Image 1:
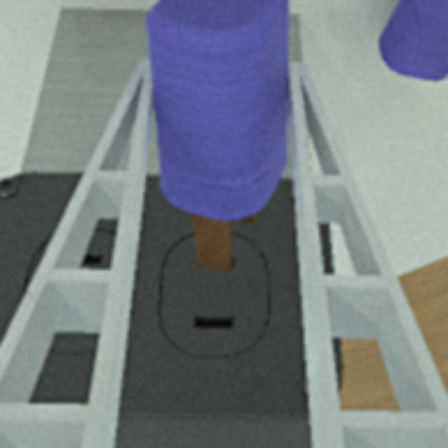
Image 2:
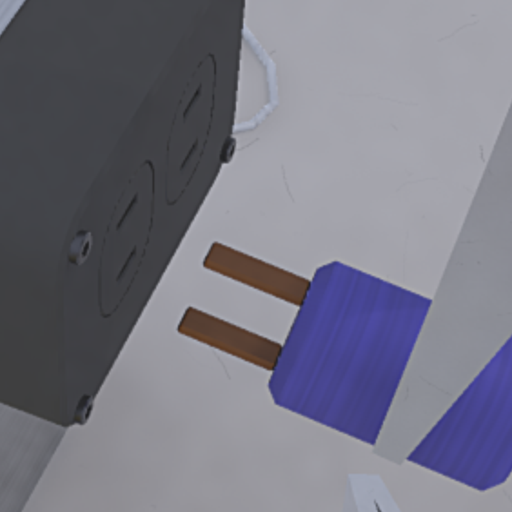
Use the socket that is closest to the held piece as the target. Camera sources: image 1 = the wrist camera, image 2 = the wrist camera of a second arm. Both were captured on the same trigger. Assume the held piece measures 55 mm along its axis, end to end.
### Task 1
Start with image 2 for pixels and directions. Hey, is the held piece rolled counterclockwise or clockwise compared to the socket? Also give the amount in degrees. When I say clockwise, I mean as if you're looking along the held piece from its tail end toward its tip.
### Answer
22° clockwise
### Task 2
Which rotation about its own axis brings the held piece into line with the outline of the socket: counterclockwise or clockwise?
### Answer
Counterclockwise
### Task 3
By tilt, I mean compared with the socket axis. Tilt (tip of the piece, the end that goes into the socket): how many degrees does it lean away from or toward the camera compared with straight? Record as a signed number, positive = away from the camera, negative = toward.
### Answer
-10°
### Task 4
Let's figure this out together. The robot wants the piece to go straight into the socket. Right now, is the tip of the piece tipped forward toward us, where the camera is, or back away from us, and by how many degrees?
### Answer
Forward toward us, 10 degrees.
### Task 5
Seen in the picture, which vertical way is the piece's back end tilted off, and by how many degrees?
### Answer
Down, 4°
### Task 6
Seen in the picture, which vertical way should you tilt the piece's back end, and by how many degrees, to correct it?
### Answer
Up, 4°
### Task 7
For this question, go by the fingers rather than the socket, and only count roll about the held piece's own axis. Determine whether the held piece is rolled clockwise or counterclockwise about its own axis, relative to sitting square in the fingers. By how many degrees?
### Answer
23° clockwise
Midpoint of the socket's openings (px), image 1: (214, 290)
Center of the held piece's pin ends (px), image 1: (227, 242)
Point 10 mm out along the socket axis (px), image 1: (215, 262)
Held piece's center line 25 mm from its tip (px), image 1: (224, 141)
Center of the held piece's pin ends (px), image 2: (194, 286)
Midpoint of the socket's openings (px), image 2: (127, 240)
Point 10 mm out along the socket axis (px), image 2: (185, 260)
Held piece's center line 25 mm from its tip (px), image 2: (343, 348)
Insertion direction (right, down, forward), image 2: [-0.90, -0.32, 0.29]
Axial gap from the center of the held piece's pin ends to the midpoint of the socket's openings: 13 mm
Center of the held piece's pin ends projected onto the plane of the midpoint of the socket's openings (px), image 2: (121, 261)
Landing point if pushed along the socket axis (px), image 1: (226, 278)
